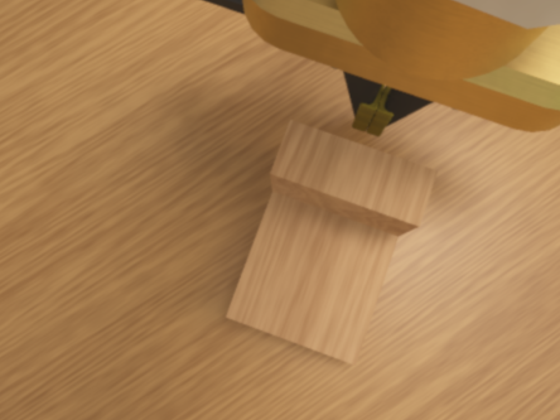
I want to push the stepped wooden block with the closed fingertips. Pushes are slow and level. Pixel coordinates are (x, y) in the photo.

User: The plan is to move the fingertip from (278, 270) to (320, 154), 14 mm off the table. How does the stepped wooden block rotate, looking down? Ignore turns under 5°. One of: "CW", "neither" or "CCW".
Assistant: CW
